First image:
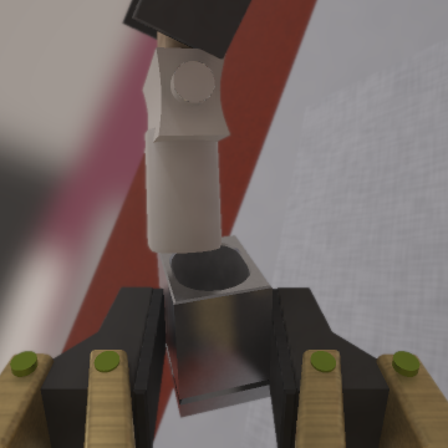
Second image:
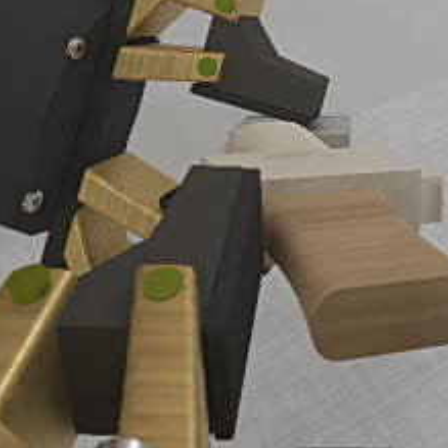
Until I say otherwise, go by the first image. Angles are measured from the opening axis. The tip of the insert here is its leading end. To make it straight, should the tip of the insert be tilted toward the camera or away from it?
The tip should be tilted 20° away from the camera.

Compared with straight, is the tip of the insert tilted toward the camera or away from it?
The tip is tilted 20° toward the camera.

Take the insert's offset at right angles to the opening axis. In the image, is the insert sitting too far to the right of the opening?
No

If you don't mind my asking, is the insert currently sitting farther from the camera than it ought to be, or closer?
closer
